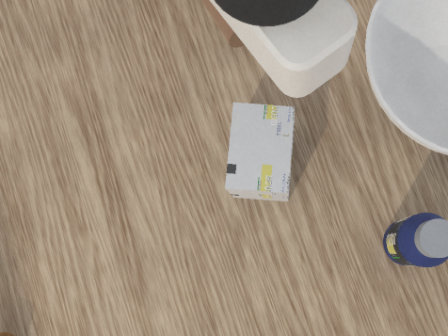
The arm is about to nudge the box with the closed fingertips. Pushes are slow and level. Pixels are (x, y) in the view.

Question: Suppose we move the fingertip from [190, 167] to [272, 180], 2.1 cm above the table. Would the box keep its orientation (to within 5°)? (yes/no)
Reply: no
